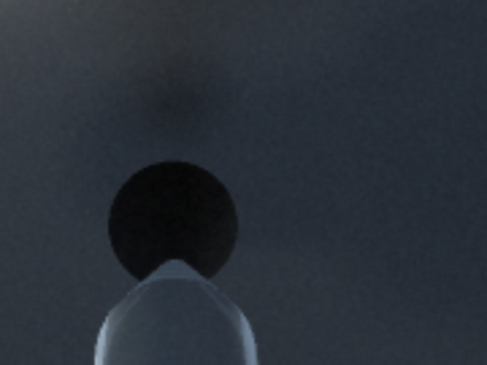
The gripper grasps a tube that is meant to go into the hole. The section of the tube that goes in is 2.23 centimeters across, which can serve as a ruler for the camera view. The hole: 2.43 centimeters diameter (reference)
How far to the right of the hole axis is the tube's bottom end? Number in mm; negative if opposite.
0.3
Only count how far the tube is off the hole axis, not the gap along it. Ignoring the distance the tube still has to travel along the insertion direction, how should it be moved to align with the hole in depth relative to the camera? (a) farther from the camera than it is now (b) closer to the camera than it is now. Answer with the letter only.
a
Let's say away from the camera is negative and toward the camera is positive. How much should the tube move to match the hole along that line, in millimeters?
-6.6 mm
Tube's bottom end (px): x=175, y=277
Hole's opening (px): x=173, y=225
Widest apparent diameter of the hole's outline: 129 px
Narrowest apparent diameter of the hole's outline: 128 px
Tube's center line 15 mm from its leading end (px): x=175, y=335
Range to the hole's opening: 21.0 cm
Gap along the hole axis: 29.0 mm
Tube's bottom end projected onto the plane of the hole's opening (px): x=174, y=190
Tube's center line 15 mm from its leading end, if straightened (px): x=175, y=335
